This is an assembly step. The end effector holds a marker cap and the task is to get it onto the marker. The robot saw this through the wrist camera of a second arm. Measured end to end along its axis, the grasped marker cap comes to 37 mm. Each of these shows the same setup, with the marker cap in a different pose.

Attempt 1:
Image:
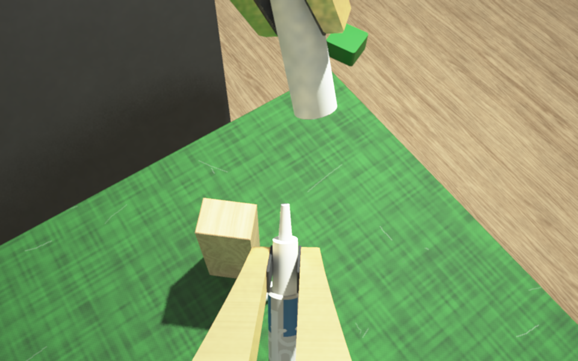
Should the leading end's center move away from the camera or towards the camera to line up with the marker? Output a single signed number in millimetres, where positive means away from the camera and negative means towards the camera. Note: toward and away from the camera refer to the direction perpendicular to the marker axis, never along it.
0.3
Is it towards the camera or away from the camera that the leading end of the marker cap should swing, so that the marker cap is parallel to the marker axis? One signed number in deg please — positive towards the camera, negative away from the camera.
19
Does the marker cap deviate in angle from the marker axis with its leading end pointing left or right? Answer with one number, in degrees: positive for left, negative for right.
-11
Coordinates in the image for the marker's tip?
(285, 204)

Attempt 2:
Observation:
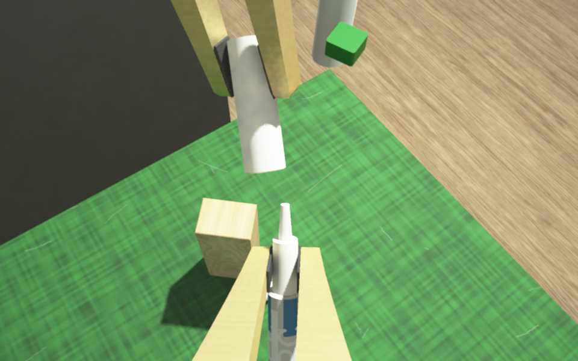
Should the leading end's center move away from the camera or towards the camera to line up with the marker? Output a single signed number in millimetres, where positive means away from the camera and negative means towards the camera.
-2.0
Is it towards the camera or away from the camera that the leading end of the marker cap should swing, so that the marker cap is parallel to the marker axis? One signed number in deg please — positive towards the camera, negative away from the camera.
-6
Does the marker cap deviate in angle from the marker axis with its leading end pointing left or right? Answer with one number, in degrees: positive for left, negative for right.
-7
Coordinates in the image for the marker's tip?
(285, 204)

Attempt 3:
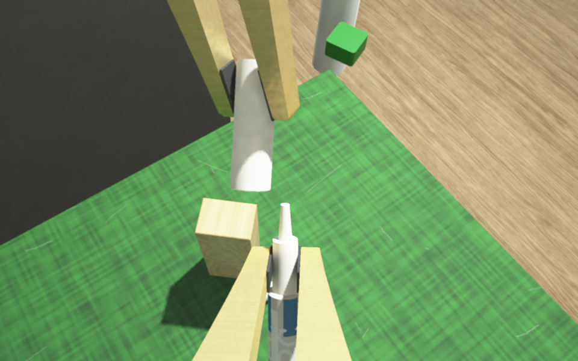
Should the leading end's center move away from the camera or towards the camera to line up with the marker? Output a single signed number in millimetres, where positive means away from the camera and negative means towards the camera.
-4.8
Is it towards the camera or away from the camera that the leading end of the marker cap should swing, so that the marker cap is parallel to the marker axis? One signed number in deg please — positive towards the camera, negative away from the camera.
-7
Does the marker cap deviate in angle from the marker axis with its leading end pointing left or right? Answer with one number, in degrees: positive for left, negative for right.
4
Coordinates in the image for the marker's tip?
(285, 204)

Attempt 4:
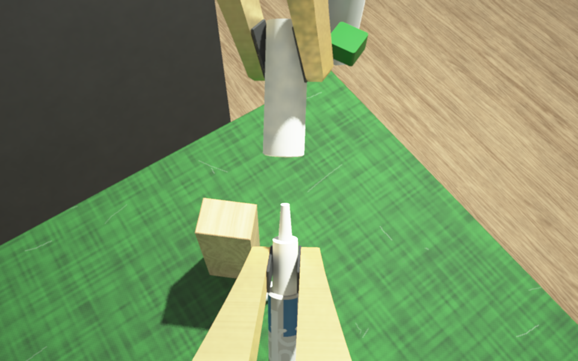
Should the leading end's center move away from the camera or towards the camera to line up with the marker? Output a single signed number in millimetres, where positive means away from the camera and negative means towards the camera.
-3.4
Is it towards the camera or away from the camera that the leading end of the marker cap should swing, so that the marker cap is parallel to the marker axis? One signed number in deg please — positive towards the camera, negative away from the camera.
-3
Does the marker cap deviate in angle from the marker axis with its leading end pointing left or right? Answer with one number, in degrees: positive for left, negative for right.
2
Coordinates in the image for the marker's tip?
(285, 204)

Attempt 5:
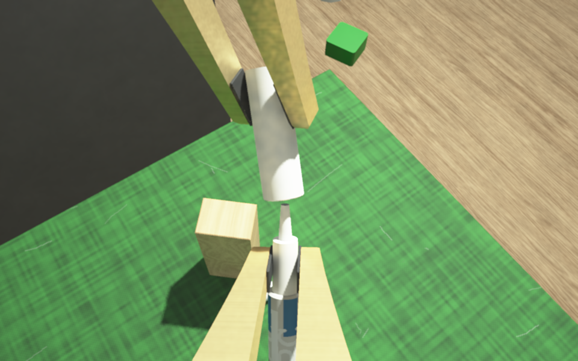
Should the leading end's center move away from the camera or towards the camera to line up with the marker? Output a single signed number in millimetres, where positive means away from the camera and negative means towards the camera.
-1.6
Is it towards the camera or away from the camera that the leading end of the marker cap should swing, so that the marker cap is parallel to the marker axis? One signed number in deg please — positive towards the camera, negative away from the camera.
-5
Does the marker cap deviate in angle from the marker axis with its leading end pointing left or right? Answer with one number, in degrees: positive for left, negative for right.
-8
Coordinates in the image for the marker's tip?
(285, 204)

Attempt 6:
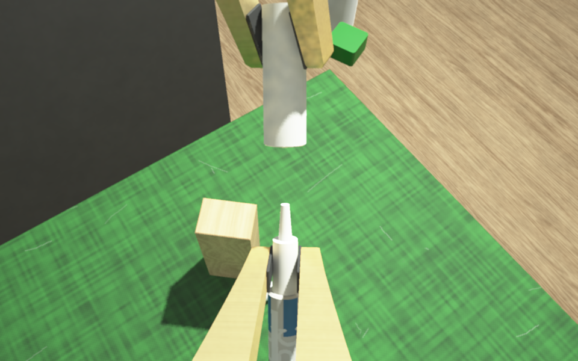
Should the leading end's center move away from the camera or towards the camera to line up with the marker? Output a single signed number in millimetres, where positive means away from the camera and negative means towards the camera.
0.0
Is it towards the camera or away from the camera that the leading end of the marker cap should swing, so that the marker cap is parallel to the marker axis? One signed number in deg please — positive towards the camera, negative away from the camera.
0
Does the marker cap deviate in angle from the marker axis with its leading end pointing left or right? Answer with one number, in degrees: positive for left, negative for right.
0
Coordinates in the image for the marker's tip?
(285, 204)

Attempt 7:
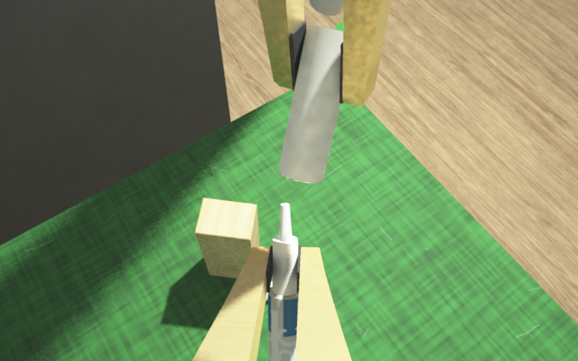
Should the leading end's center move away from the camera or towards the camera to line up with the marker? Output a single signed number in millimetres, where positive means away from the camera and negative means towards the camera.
12.2
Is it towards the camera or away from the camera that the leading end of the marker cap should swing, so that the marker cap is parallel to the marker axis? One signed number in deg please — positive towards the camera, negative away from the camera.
4
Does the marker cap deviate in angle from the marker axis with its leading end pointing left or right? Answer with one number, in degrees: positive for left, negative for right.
11
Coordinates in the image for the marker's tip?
(285, 204)

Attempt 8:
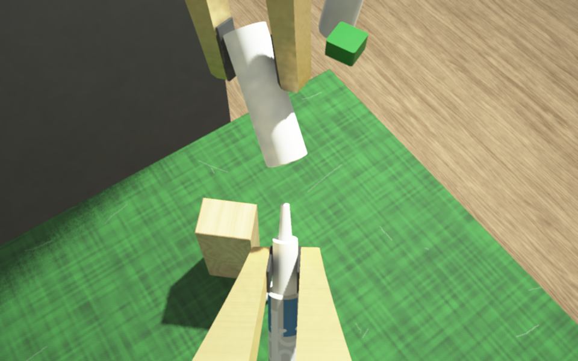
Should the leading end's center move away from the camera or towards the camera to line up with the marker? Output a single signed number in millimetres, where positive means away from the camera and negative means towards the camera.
1.6
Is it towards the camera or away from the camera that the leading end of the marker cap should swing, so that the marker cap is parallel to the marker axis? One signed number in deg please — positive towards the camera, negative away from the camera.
-2
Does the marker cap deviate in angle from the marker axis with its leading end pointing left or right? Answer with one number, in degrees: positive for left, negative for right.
-18
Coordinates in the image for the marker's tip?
(285, 204)
